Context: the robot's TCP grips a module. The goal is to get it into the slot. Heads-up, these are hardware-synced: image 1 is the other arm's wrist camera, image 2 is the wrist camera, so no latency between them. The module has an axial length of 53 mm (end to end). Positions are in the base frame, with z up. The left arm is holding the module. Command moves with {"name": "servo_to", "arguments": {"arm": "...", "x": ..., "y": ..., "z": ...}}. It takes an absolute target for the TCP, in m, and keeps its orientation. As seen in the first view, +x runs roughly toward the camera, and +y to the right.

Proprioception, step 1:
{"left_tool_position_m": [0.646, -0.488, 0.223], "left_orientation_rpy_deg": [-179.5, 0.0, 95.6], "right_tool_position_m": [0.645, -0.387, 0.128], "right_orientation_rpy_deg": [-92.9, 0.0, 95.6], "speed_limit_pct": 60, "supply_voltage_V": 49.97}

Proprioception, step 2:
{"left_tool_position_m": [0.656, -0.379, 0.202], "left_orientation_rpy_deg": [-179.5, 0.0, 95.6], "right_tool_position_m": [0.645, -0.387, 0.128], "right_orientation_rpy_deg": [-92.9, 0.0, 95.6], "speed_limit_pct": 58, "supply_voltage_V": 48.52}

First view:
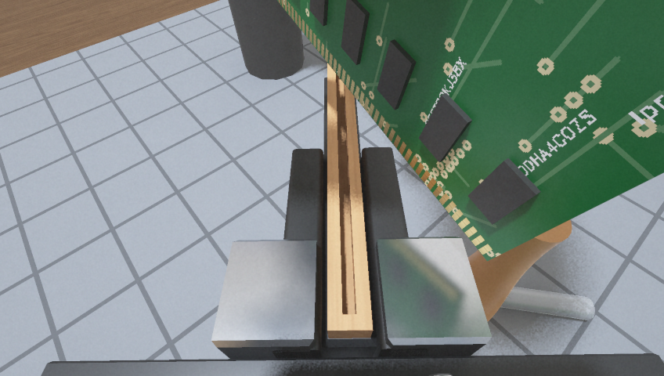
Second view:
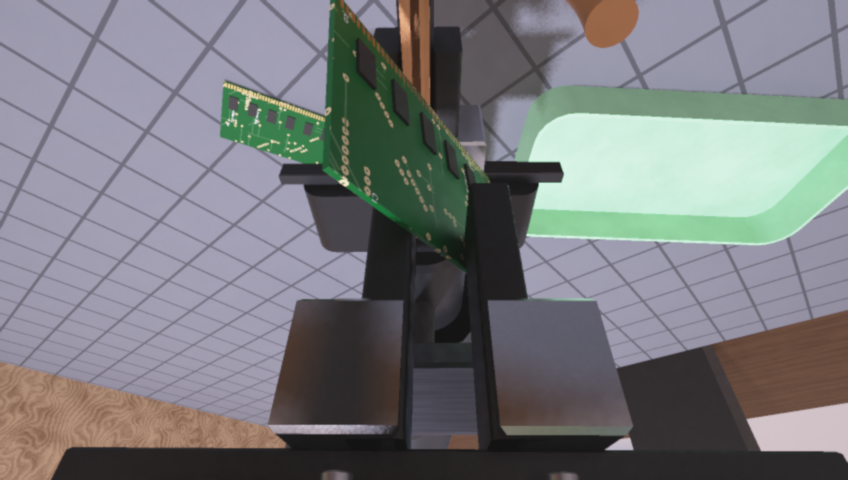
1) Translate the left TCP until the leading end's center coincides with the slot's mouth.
{"name": "servo_to", "arguments": {"arm": "left", "x": 0.656, "y": -0.384, "z": 0.183}}
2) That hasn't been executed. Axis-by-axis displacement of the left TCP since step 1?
[0.010, 0.109, -0.021]
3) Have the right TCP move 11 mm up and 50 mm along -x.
{"name": "servo_to", "arguments": {"arm": "right", "x": 0.595, "y": -0.387, "z": 0.139}}
